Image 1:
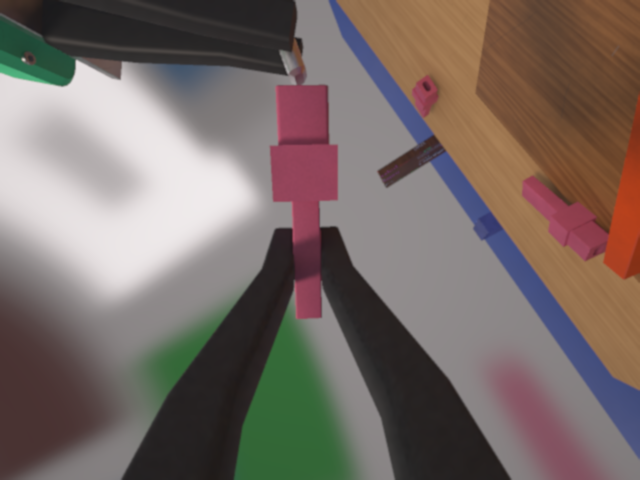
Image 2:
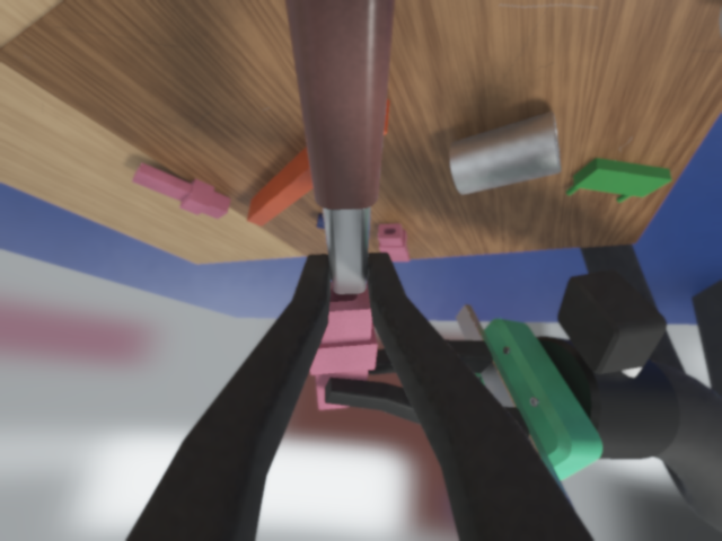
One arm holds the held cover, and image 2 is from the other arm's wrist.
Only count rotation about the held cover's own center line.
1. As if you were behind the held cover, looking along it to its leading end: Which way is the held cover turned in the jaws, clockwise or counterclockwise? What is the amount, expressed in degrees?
0°
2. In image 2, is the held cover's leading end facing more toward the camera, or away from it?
Toward
